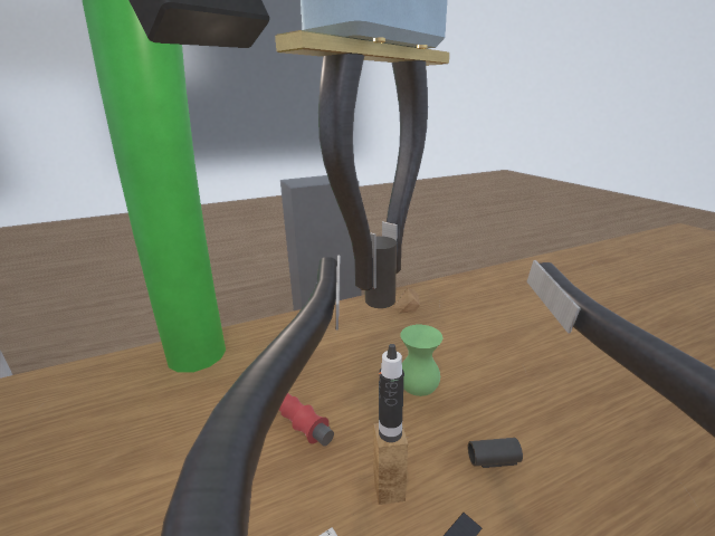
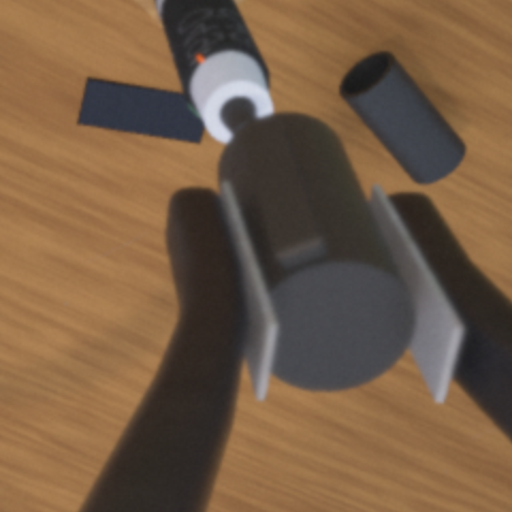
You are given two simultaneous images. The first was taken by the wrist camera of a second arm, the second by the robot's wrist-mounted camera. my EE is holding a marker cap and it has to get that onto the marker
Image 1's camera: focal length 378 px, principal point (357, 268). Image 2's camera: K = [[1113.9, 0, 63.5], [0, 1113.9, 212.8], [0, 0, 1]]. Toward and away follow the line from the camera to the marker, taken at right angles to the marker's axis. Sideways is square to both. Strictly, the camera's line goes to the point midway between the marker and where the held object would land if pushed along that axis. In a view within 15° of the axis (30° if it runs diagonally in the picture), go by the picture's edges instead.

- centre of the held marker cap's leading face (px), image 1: (380, 300)
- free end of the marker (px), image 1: (392, 345)
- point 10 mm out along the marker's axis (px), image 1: (392, 332)
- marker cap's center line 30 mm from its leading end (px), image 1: (380, 256)
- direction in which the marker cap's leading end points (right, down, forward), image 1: [0.03, 0.89, 0.45]
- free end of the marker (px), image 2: (246, 133)
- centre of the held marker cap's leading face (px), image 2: (281, 169)
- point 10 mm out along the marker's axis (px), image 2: (256, 159)
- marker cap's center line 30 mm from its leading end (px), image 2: (319, 286)
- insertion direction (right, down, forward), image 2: [-0.03, -0.49, 0.87]
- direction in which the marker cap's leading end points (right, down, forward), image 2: [0.01, -0.51, 0.86]
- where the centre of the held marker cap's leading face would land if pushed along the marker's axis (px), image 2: (245, 87)
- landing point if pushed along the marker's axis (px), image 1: (380, 341)

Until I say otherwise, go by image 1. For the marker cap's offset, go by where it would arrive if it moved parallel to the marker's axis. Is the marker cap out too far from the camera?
Yes

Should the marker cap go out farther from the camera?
No

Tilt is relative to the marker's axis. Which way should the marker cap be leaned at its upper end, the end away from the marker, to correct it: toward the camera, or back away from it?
Back away from it

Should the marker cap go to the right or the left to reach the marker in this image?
The right
